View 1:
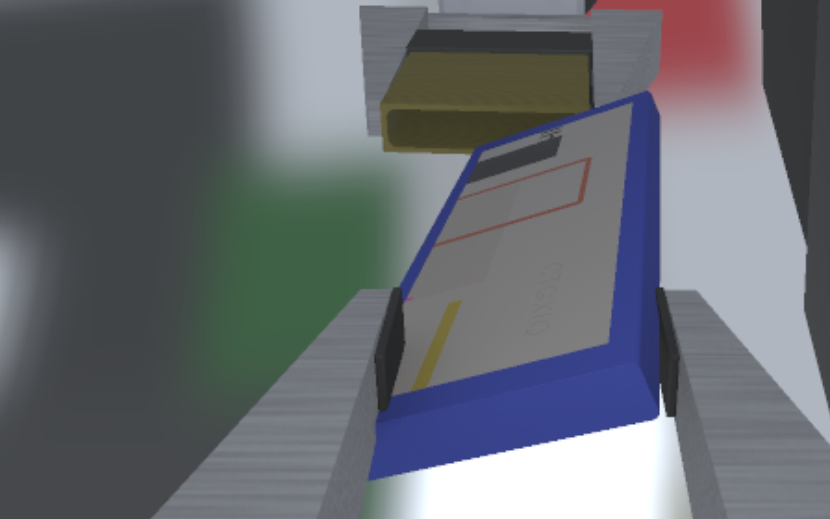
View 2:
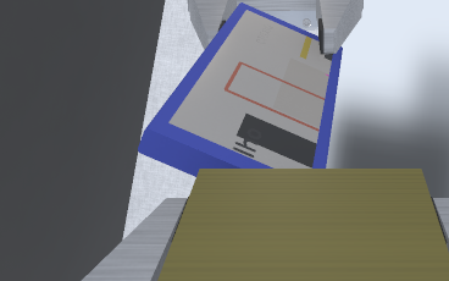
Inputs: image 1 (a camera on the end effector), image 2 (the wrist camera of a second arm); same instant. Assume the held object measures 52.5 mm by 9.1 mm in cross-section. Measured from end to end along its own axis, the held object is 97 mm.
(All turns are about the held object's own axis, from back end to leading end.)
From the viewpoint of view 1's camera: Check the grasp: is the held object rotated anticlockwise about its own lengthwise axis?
Yes

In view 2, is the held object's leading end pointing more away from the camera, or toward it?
Toward
